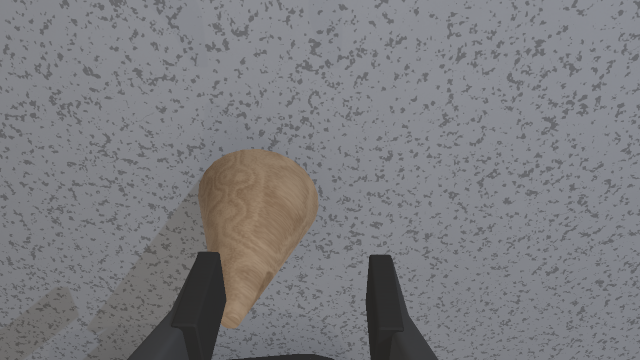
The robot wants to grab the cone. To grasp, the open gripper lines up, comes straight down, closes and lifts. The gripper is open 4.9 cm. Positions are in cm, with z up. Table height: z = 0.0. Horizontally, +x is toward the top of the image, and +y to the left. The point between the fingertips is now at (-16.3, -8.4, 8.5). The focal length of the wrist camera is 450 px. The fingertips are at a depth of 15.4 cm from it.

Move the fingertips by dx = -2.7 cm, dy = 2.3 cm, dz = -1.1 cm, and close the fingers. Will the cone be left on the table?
No

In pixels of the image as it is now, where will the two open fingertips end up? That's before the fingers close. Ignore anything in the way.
(177, 306) and (301, 308)

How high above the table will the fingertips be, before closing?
7.4 cm
